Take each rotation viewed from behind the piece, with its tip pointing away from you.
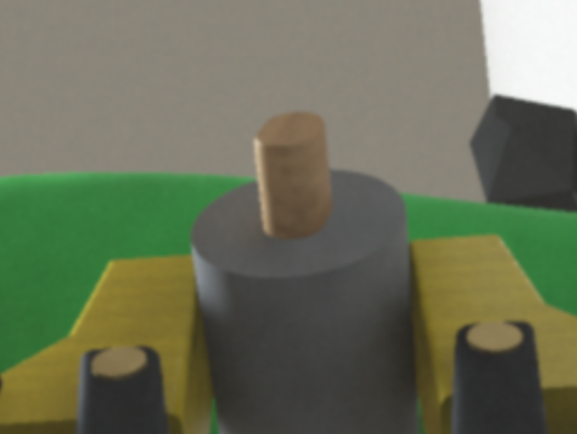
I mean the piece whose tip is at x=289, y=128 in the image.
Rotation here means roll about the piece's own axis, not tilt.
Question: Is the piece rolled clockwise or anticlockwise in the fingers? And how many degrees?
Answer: 15.7° anticlockwise
